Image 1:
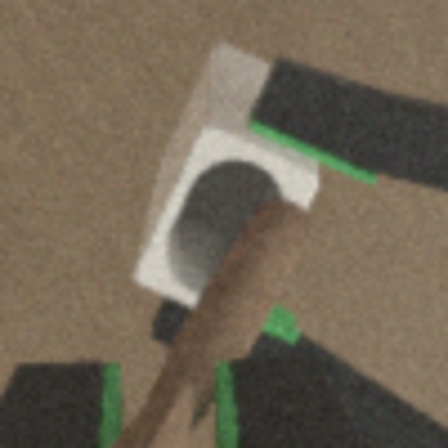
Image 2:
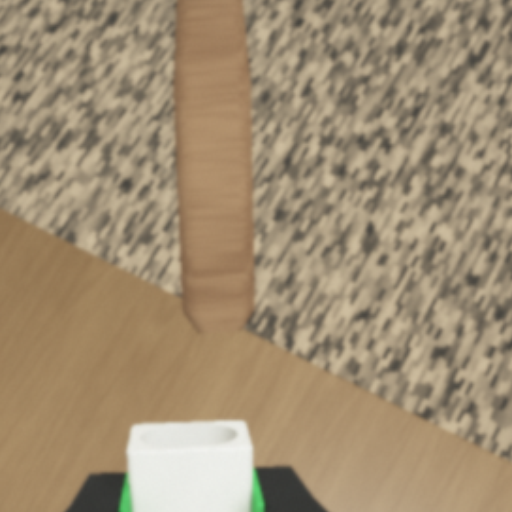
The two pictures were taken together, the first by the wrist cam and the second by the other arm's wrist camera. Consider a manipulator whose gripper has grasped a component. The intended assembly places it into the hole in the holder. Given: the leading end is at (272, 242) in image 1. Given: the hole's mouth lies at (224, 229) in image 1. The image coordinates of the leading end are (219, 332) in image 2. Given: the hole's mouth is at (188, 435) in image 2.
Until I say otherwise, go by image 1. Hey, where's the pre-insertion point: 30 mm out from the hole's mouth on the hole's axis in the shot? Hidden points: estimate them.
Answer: (219, 294)
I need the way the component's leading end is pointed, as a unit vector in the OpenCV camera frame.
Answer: [0.20, -0.30, 0.93]
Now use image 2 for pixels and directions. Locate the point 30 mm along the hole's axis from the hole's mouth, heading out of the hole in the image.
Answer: (183, 286)
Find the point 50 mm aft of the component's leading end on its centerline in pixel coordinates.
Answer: (210, 40)
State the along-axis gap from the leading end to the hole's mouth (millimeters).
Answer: 22 mm
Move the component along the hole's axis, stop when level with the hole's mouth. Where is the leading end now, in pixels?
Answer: (221, 440)
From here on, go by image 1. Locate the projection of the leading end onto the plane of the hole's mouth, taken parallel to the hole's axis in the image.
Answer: (271, 199)
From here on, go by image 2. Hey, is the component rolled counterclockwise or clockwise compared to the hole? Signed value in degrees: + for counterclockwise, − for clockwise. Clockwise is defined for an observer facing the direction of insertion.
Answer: -3.9
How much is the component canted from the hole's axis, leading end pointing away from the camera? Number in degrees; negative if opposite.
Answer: -8.1
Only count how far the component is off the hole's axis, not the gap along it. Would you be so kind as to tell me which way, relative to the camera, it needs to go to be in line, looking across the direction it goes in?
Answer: Away from the camera
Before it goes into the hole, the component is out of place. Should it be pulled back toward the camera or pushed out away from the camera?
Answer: Pushed out
